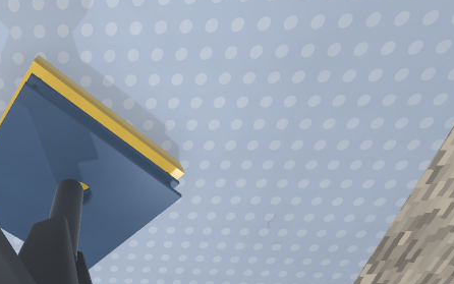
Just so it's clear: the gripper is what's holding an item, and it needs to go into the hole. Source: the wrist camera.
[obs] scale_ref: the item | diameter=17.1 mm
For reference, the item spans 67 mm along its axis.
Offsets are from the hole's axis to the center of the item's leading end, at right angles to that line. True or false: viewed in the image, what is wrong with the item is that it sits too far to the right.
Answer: False
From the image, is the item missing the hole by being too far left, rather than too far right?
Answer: Yes
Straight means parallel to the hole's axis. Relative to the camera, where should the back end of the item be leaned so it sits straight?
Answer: Away from the camera
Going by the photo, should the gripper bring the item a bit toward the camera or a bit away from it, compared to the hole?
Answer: A bit away from the camera, 6.6 mm.
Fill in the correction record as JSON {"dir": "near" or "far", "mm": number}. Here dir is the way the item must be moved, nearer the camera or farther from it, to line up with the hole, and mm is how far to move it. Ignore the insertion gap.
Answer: {"dir": "far", "mm": 6.6}
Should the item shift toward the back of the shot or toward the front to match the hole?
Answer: Toward the back
